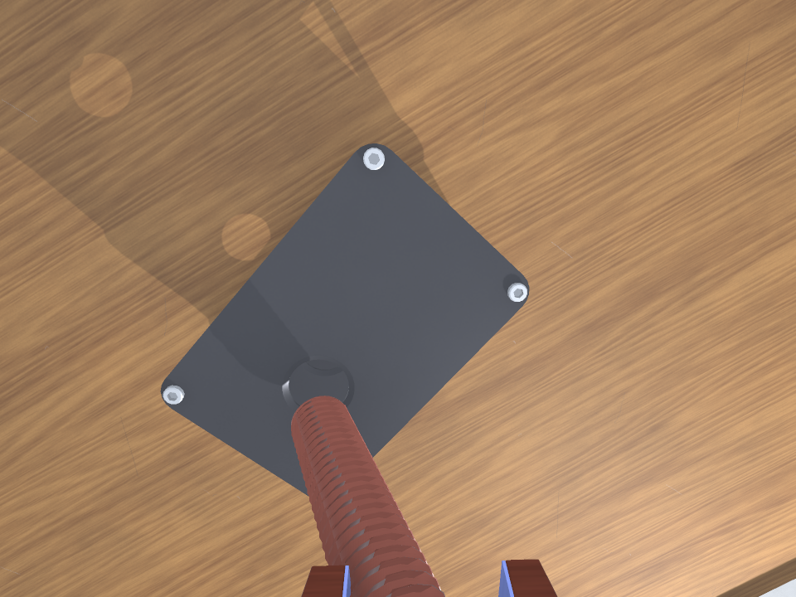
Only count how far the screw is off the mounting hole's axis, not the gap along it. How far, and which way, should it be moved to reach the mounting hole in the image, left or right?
2.0 mm left
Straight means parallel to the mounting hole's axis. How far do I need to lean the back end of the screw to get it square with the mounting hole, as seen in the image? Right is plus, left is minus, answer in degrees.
-15.4°
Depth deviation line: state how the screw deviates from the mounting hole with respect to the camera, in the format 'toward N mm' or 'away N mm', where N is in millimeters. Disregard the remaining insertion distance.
away 6.4 mm
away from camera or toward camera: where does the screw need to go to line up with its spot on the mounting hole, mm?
toward camera, 6.4 mm
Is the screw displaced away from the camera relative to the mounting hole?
Yes
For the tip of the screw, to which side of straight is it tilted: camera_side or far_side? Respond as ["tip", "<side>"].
["tip", "far_side"]
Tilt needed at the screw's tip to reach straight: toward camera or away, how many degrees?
Toward, 3.6°
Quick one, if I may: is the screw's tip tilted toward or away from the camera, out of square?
Away
